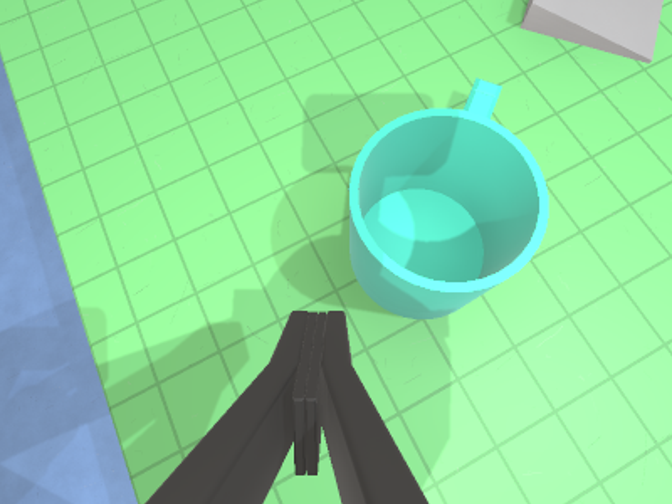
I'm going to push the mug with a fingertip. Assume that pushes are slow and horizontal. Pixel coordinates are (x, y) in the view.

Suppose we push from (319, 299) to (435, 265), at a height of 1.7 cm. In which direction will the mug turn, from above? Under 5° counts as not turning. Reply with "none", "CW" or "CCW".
CCW
